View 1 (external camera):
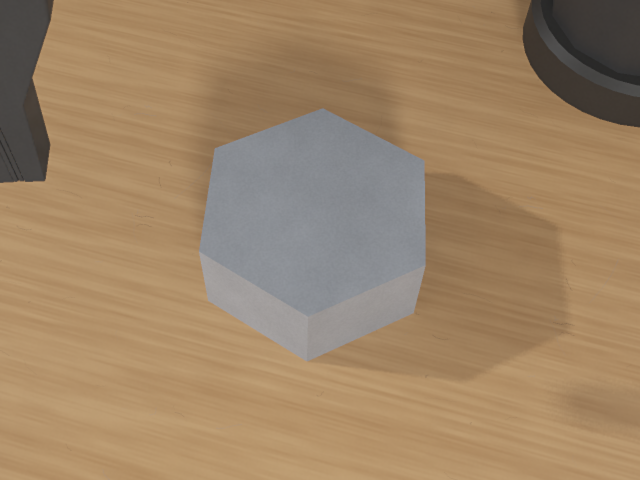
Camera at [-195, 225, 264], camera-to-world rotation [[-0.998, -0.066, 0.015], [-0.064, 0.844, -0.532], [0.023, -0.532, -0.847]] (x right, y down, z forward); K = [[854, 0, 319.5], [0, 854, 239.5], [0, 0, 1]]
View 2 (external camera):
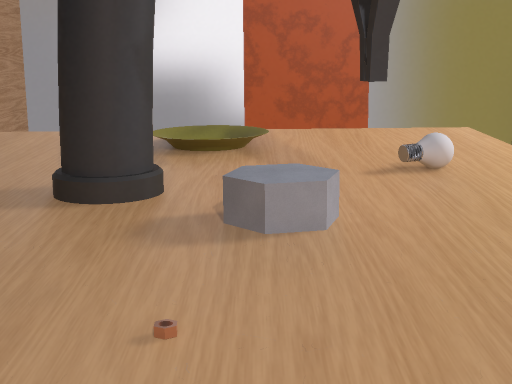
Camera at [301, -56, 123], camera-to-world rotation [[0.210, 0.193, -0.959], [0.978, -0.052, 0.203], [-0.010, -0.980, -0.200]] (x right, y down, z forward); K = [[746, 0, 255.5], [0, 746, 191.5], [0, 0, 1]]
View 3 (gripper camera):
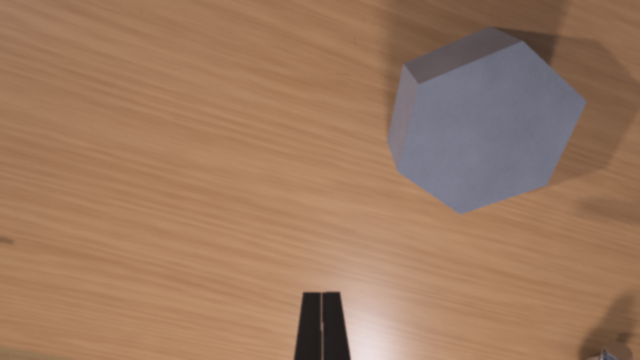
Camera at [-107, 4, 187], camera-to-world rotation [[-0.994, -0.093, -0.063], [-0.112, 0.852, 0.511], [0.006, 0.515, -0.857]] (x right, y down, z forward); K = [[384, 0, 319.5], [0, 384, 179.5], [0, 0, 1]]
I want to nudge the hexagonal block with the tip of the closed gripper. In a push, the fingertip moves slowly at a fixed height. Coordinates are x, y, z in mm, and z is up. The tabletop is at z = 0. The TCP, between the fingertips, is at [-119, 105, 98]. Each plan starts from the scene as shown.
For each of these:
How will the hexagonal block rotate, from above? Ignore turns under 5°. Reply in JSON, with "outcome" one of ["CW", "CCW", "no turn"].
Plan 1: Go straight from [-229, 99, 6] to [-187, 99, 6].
{"outcome": "CW"}
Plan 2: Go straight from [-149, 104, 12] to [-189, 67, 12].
{"outcome": "no turn"}
